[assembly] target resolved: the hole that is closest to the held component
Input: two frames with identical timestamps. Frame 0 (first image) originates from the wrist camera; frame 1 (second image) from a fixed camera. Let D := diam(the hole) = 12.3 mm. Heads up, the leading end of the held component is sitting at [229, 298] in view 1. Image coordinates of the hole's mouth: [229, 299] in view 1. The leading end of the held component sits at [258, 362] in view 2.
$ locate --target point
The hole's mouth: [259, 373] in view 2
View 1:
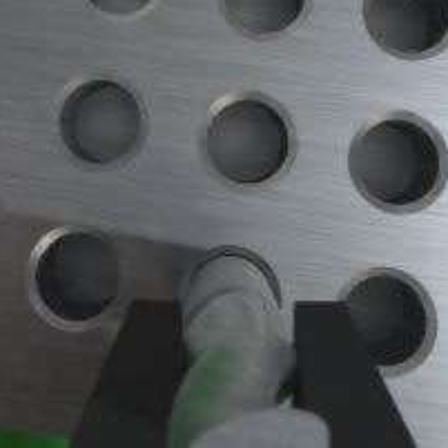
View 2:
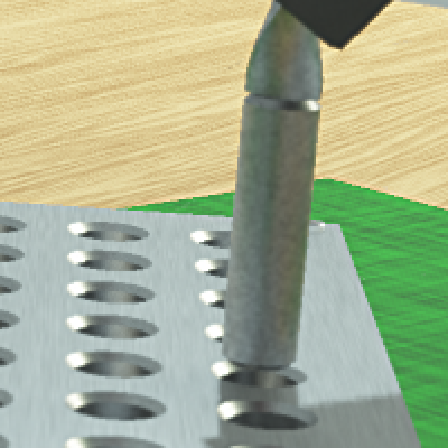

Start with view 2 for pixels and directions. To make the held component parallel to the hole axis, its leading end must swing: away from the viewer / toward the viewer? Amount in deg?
0°
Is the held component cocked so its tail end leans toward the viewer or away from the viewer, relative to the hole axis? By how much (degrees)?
0°
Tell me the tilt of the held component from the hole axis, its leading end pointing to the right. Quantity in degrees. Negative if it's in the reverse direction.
0
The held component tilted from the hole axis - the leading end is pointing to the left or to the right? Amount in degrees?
0°
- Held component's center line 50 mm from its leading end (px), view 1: [236, 357]
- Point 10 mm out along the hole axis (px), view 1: [230, 307]
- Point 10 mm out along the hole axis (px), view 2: [264, 310]
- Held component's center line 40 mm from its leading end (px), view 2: [281, 104]
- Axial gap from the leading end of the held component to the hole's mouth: 1.8 mm
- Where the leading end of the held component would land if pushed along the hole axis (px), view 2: [257, 373]
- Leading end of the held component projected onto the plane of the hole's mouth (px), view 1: [229, 297]
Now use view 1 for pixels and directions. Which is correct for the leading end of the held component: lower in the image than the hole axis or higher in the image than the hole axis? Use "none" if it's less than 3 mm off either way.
none
